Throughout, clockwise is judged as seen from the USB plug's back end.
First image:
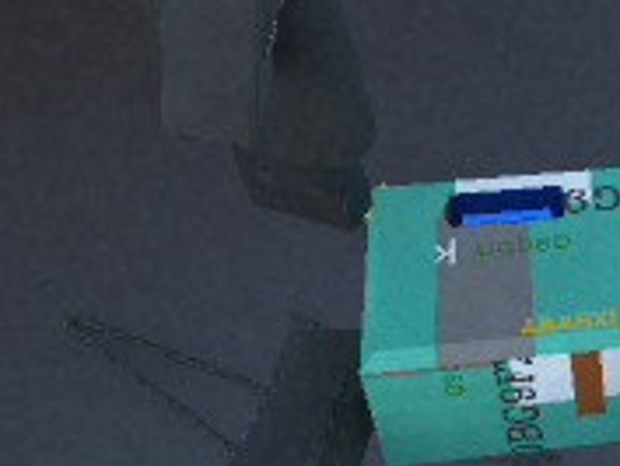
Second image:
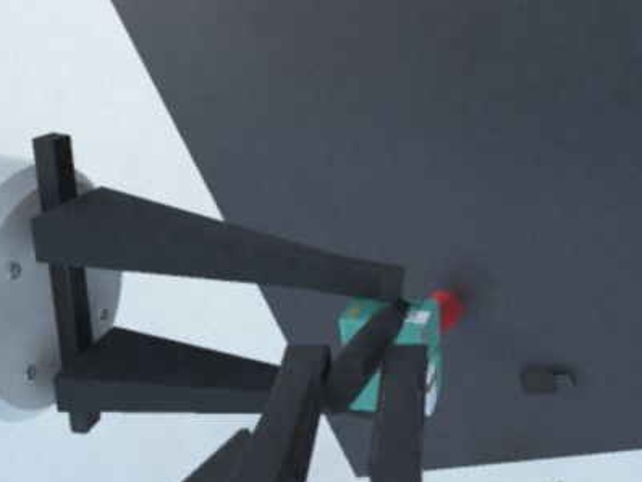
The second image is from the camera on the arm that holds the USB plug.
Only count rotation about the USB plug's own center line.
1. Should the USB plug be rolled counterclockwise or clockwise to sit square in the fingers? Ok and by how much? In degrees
Counterclockwise, 26°
